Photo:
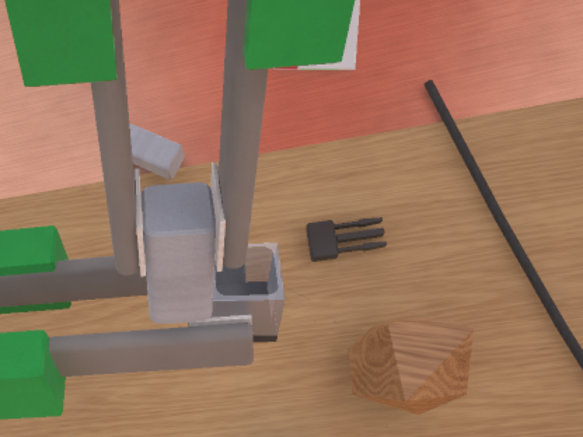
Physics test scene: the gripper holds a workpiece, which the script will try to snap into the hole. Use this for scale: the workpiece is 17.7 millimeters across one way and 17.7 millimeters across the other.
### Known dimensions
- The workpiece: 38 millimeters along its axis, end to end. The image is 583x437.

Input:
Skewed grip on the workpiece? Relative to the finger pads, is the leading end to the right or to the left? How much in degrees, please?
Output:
0°
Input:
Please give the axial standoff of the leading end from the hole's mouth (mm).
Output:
1.3 mm
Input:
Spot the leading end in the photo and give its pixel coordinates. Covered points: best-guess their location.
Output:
(179, 299)
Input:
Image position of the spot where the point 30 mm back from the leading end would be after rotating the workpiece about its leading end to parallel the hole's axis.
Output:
(178, 231)
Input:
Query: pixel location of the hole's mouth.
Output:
(245, 270)
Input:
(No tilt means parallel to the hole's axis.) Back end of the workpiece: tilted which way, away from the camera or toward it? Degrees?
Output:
Away from the camera, 2°
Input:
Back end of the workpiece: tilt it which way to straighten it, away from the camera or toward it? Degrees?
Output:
Toward the camera, 2°
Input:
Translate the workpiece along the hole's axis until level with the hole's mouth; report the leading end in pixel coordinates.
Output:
(179, 301)
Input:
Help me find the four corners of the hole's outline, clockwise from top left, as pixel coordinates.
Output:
(213, 248), (272, 246), (279, 294), (216, 296)
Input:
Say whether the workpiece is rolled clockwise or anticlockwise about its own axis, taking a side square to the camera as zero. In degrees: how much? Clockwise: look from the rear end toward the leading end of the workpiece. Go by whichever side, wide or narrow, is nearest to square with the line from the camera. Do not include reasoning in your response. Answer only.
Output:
anticlockwise, 3°
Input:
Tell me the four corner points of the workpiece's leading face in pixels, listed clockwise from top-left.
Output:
(150, 279), (204, 276), (209, 320), (152, 323)
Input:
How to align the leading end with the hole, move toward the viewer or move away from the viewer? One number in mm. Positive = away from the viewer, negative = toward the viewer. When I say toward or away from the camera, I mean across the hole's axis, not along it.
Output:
12.6
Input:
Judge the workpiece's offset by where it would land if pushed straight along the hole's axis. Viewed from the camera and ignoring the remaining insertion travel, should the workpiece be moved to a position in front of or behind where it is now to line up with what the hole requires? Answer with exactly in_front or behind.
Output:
behind
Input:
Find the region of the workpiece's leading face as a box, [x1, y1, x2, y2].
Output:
[150, 276, 209, 323]
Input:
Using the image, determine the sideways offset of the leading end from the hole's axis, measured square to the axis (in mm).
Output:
22.5 mm
